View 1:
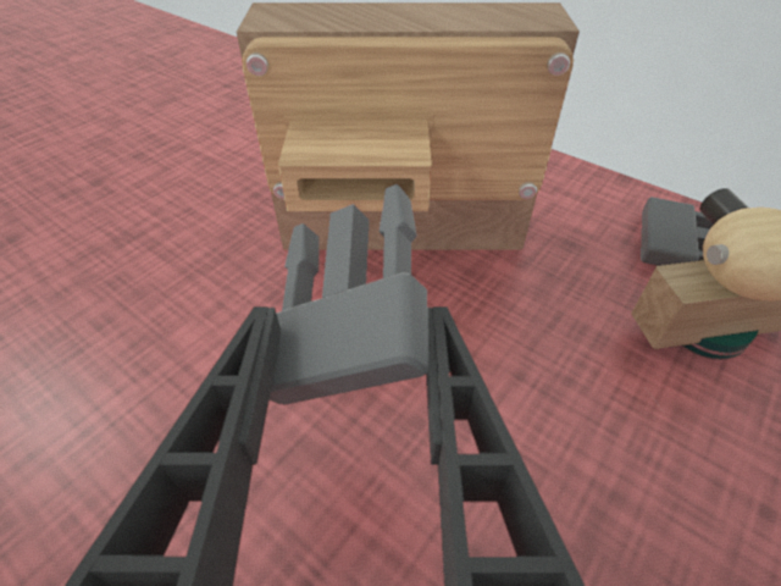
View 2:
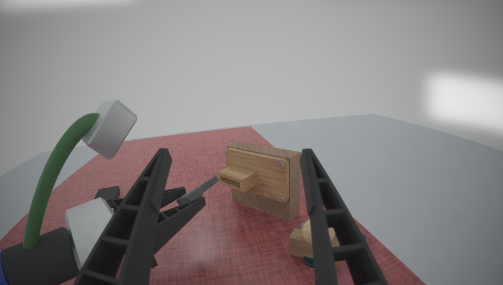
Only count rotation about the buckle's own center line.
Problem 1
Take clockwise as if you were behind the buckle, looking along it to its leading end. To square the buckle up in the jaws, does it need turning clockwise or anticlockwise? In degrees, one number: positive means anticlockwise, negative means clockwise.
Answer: -31
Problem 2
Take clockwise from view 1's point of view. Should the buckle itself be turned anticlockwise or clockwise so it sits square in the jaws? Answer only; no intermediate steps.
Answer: clockwise
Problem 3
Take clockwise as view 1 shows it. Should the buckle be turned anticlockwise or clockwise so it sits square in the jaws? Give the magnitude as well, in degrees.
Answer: 31 degrees clockwise
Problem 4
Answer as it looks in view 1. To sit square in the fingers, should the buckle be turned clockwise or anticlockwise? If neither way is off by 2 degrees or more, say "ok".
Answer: clockwise
